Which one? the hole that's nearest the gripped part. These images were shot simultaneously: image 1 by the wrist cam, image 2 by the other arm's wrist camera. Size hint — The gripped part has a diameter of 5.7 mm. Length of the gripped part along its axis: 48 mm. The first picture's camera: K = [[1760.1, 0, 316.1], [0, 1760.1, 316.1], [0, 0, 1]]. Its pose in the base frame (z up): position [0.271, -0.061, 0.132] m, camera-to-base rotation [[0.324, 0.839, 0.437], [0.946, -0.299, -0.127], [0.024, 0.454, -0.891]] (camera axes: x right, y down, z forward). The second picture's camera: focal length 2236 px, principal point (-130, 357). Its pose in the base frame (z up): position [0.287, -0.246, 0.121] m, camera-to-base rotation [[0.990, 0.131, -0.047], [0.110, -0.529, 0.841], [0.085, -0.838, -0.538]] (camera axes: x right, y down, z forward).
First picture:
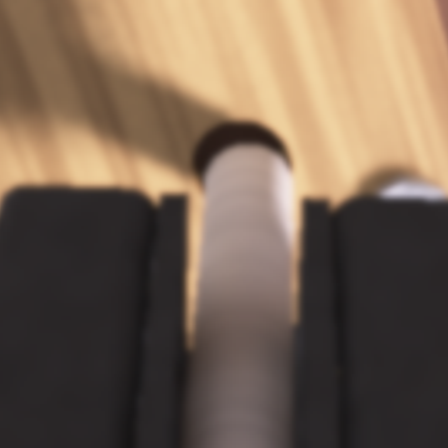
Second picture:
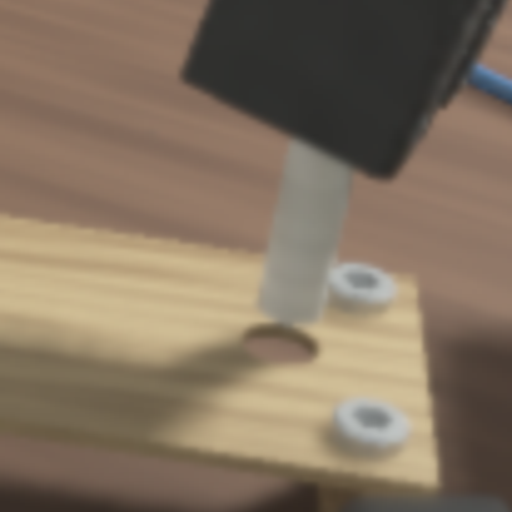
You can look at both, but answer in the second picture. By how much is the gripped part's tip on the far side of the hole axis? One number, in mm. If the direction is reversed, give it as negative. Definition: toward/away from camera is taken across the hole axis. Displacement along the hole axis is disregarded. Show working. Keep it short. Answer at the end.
The second picture: tip at (289, 308), hole at (280, 343)
The first picture: tip at (248, 185), hole at (241, 166)
Let g be the gap along the axis, d the offset away from the second picture's camera, and s the offset to the right in the second picture
s ≈ 0.1 mm
In the second picture it looks 3.1 mm out along the axis: 0.86 g + 0.51 d = 3.1
In the first picture it looks 0.5 mm across the axis (right is positive): 0.97 d + 0.23 s = 0.5
Solving: g = 3.3 mm, d = 0.5 mm
So: 0.5
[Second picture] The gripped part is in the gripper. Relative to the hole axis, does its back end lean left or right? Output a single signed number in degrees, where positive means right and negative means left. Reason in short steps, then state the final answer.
Tip at (289, 308)
10 mm back along its center line: (311, 207)
If it were straight, that would be at (311, 207)
The difference has a component of 0.1 px left
At about 12.11 px/mm, that's 0.1 / 12.11 = 0.0 mm
Its back end leans asin(0.0 / 10) = 0° that way
So: 0
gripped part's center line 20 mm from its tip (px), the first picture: (242, 324)
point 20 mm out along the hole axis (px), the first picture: (236, 297)
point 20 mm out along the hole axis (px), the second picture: (325, 138)
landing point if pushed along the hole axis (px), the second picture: (282, 341)
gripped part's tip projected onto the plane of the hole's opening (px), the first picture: (249, 166)
